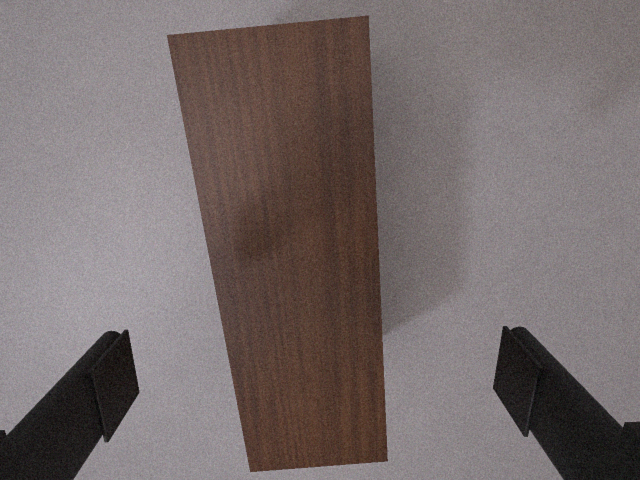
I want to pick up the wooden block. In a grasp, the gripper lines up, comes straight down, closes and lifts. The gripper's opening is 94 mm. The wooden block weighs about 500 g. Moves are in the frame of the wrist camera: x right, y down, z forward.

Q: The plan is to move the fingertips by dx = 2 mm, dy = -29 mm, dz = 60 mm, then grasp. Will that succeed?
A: Yes

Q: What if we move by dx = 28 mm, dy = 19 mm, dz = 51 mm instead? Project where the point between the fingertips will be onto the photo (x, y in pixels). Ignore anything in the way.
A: (390, 368)

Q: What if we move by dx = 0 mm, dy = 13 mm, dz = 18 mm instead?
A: (317, 384)

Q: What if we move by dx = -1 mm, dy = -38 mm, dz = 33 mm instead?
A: (314, 221)

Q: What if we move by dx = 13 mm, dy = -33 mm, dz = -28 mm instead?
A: (387, 230)
